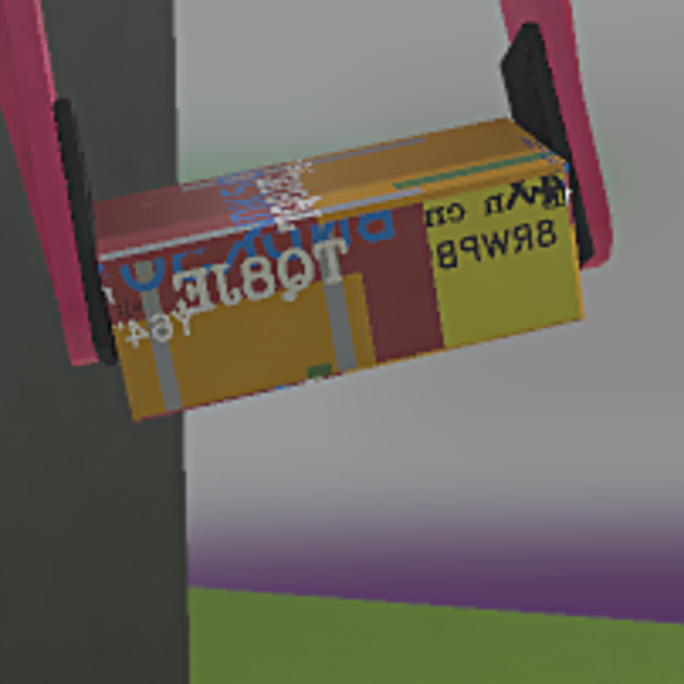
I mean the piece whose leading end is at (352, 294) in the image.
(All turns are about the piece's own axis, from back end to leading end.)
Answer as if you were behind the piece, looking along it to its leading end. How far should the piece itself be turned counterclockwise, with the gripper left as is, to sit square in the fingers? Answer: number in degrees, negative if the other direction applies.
2
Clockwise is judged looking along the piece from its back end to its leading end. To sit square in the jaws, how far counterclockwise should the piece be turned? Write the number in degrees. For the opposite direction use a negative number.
2
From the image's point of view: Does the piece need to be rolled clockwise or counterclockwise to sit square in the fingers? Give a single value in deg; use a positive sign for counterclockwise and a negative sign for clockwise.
-2
